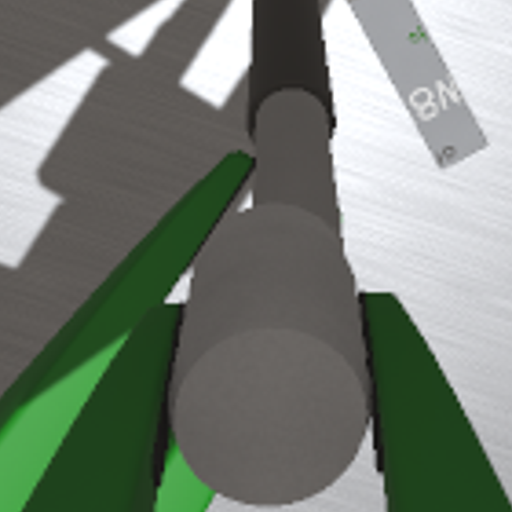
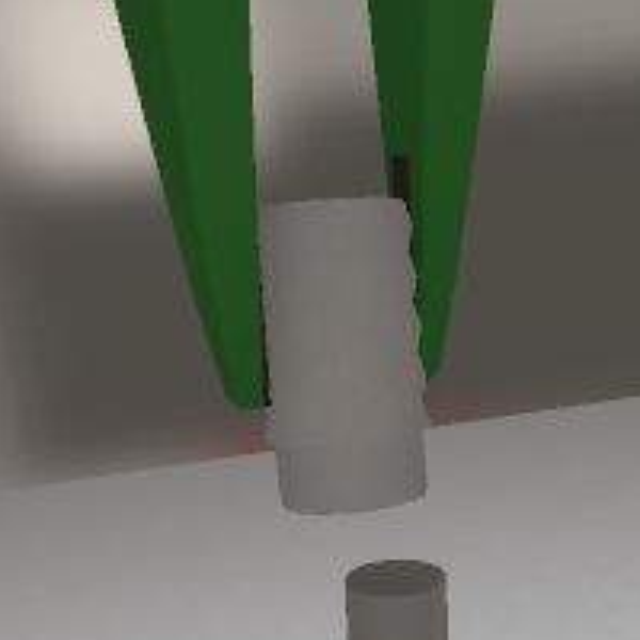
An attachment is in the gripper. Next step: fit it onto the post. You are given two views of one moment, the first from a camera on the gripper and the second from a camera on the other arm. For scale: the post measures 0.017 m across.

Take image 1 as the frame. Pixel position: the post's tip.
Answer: (297, 255)
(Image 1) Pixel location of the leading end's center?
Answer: (273, 270)
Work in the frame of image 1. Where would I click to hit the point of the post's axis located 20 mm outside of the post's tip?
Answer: (300, 315)
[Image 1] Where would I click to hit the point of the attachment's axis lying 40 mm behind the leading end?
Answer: (271, 392)
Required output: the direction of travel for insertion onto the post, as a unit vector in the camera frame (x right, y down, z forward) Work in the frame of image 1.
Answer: [-0.08, -0.27, 0.96]
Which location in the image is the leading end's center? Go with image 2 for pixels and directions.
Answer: (355, 497)
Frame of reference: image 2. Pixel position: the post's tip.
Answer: (395, 577)
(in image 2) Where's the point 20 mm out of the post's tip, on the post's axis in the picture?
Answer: (391, 462)
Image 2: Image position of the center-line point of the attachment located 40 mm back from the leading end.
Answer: (329, 250)
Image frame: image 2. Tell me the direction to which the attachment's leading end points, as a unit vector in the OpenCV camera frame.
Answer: [0.08, 0.98, 0.19]
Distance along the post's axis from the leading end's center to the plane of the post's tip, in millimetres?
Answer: 14 mm
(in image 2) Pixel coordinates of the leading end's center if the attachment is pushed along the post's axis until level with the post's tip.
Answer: (358, 574)
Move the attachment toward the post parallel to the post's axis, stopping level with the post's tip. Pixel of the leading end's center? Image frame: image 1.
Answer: (273, 232)
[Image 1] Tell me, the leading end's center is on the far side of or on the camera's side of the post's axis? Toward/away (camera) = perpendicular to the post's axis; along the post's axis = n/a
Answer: camera's side
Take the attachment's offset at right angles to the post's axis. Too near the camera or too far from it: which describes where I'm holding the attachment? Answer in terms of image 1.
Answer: Too near the camera.
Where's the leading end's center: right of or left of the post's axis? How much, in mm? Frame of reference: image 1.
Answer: left, 4 mm
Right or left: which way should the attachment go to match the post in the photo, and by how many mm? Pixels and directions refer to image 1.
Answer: Right, 4 mm
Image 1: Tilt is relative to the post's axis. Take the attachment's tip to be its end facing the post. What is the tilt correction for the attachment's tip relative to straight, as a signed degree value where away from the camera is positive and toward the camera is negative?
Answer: -6.1°
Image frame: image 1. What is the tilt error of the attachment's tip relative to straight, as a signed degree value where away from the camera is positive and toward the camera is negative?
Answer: +6.1°
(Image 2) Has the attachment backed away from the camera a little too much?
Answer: Yes
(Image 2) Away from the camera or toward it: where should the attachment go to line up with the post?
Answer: Toward it
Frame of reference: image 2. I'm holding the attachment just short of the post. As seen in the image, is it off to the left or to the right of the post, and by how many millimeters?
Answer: To the left, 6 mm
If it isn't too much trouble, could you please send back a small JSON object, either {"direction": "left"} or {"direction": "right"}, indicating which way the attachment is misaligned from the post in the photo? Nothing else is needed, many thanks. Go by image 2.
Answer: {"direction": "left"}
